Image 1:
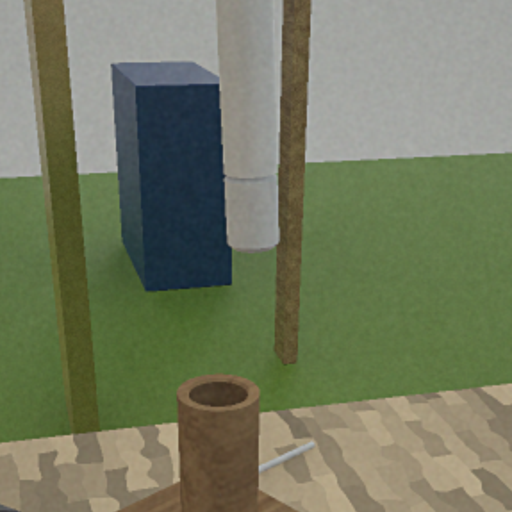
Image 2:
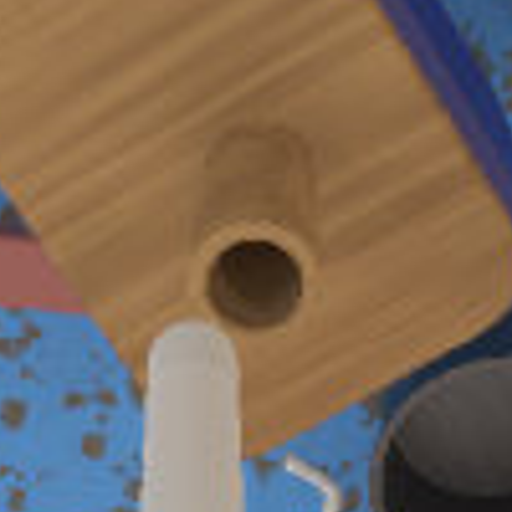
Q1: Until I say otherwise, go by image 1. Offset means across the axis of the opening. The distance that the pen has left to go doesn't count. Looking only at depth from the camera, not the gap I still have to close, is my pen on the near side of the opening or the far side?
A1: It's on the near side.

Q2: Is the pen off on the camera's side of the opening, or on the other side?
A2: the camera's side

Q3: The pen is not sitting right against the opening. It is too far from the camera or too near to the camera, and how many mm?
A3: Too near to the camera, by 1.5 mm.

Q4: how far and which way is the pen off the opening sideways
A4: 6.6 mm right

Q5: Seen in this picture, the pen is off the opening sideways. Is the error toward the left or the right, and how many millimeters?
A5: Toward the right, 6.6 mm

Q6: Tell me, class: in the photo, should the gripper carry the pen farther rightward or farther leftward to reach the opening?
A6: It should carry it farther leftward.

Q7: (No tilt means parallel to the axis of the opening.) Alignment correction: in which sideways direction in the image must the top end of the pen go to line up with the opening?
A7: Right

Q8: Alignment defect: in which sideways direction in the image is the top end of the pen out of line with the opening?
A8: Left

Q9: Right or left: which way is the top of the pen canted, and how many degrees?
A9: Left, 2.6 degrees
